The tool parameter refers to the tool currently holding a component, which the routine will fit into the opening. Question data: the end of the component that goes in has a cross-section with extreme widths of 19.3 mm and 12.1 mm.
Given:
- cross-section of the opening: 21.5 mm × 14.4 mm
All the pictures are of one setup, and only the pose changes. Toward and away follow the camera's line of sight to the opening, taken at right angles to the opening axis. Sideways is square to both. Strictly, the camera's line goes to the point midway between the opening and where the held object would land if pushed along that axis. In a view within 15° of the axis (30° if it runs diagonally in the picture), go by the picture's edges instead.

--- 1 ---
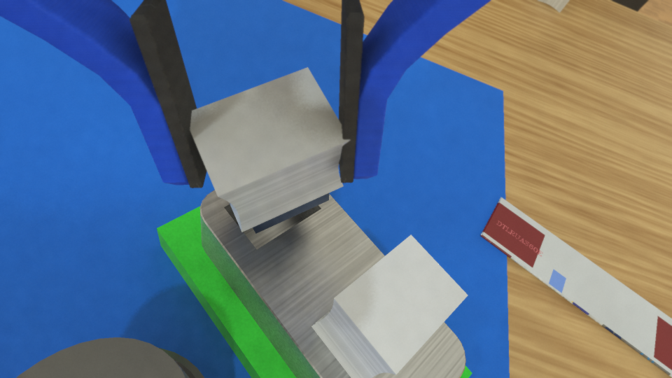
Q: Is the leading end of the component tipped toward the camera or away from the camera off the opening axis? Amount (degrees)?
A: 14° away
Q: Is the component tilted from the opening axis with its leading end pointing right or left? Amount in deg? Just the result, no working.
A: 11° right
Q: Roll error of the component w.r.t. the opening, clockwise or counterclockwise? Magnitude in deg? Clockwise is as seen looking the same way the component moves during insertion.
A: 13° clockwise
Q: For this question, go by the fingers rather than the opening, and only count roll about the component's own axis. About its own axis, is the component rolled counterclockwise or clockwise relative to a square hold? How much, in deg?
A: 24° counterclockwise
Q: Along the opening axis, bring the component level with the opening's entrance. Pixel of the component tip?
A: [278, 212]
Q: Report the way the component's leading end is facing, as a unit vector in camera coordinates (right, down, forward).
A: [-0.04, 0.38, 0.92]
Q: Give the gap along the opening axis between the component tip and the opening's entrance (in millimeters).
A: 7.8

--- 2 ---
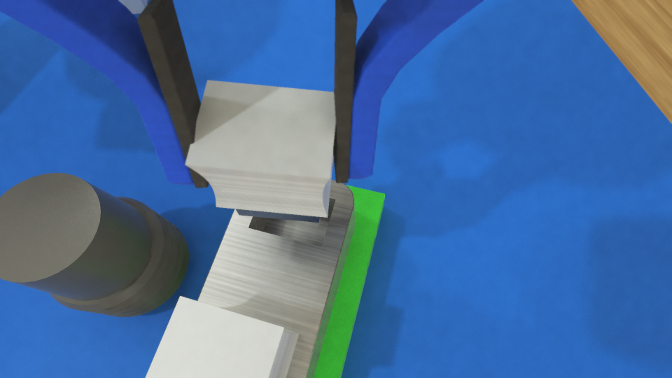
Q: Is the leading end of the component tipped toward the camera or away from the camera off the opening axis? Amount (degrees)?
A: 4° away
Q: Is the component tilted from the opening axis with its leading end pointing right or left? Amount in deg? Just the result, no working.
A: 5° left
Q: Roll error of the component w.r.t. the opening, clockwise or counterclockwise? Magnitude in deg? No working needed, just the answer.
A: 11° counterclockwise
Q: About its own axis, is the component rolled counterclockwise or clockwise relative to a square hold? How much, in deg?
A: 8° clockwise
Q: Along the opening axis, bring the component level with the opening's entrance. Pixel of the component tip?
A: [292, 216]
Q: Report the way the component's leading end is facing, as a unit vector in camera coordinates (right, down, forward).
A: [-0.04, 0.38, 0.92]
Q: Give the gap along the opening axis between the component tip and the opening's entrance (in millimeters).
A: 13.9

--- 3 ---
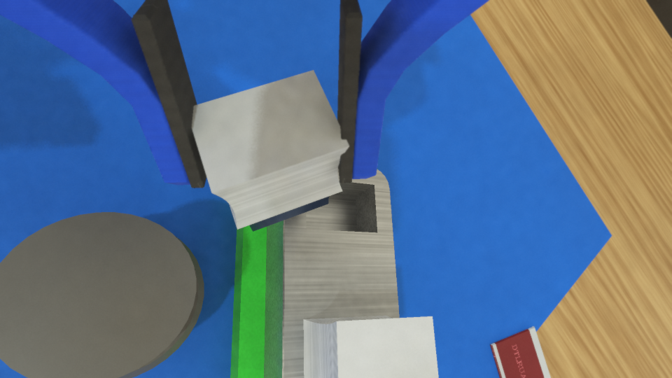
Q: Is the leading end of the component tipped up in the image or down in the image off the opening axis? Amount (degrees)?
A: 5° down
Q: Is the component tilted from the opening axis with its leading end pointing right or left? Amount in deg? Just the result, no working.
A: 21° right
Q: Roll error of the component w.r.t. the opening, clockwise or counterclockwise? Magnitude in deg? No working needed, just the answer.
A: 19° counterclockwise
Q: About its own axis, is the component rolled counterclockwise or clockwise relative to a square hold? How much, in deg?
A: 19° counterclockwise
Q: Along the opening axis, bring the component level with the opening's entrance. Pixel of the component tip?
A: [277, 202]
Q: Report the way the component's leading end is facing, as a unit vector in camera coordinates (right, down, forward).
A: [-0.04, 0.38, 0.92]
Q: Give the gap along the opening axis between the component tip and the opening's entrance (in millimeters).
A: 5.2

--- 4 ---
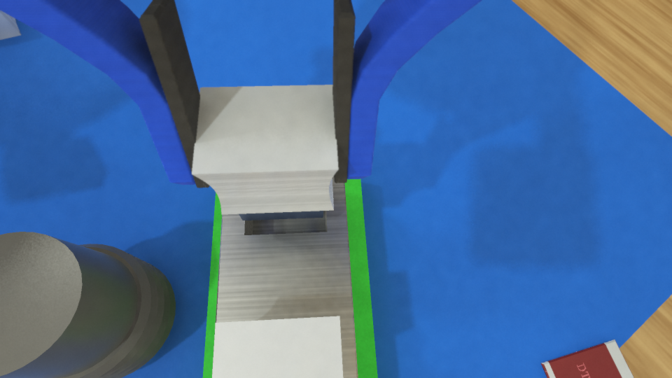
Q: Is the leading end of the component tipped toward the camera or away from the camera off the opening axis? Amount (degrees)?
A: 0°
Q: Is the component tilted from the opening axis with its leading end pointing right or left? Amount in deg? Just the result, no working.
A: 0°
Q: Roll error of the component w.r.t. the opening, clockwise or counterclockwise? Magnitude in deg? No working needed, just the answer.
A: 0°
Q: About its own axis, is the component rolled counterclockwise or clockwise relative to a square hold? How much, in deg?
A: 0°
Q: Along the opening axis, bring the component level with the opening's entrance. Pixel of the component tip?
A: [285, 207]
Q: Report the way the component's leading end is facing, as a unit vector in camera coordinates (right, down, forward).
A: [-0.04, 0.38, 0.92]
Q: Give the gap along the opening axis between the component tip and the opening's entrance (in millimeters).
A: 7.8

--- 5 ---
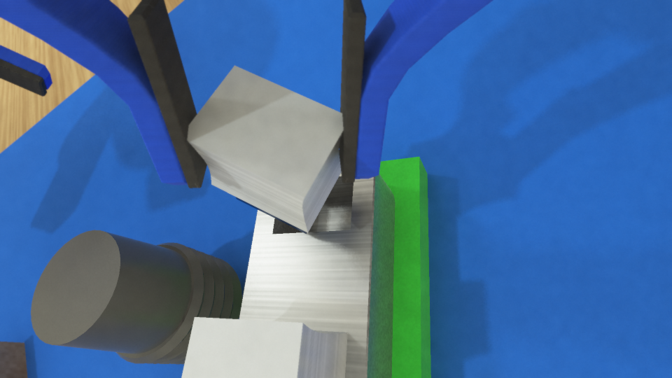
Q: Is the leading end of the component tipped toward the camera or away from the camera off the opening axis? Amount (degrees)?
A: 22° away
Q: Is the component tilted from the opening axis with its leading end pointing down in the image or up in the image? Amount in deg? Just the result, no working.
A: 14° down
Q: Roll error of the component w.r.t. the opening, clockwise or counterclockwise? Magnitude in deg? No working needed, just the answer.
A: 22° clockwise
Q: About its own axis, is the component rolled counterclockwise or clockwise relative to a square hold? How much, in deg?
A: 30° clockwise
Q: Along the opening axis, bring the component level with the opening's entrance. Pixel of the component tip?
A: [293, 203]
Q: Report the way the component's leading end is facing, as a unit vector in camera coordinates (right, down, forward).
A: [-0.04, 0.38, 0.92]
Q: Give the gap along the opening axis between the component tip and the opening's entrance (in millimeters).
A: 4.8

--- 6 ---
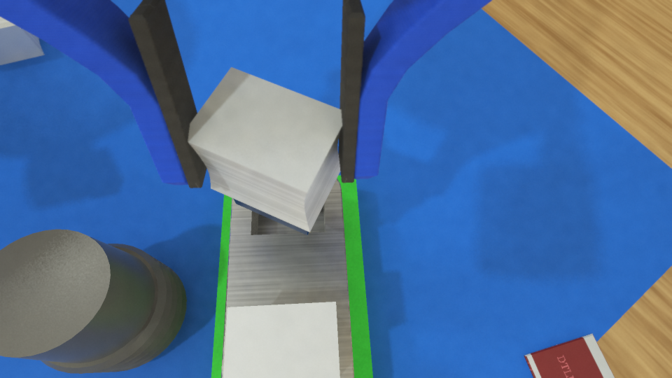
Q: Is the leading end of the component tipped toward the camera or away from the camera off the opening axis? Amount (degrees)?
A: 0°
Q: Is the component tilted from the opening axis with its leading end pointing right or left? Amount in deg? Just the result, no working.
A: 0°
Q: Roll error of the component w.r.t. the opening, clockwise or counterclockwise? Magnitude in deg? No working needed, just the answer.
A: 27° clockwise
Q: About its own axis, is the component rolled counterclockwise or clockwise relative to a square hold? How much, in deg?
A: 27° clockwise
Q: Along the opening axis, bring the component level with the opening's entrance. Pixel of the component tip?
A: [288, 224]
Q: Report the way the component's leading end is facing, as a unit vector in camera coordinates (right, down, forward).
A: [-0.04, 0.41, 0.91]
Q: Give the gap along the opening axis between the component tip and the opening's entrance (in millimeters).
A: 18.4

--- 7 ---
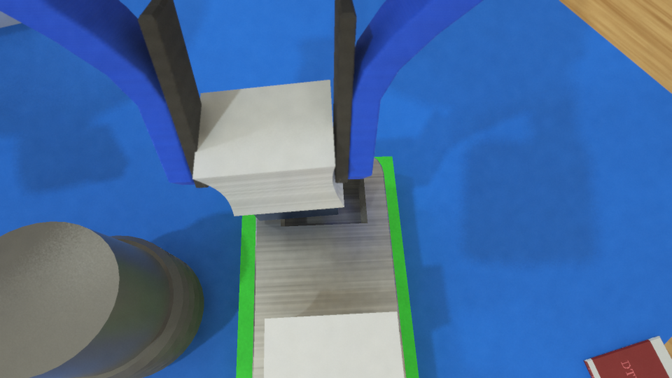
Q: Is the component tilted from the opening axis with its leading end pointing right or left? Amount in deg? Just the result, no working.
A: 8° right
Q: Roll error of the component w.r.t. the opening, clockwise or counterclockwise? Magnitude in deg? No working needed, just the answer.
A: 0°
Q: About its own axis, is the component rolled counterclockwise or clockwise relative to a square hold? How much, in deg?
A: 0°
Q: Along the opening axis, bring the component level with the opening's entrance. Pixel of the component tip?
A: [299, 198]
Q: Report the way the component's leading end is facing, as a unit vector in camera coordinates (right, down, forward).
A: [0.10, 0.37, 0.93]
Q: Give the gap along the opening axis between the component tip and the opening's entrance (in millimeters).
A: 1.8

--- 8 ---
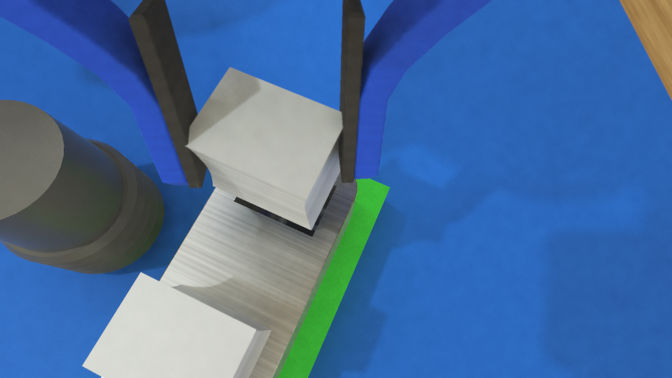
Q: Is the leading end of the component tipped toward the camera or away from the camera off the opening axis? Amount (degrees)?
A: 0°
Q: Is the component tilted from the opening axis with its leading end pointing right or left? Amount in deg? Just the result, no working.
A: 0°
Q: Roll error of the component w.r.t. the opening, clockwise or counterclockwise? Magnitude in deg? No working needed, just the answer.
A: 0°
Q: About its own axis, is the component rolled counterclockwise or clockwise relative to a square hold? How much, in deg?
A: 27° clockwise
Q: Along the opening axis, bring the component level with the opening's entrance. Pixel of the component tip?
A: [285, 193]
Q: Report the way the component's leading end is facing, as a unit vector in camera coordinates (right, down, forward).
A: [-0.02, 0.34, 0.94]
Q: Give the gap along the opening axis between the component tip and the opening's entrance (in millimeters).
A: 0.2
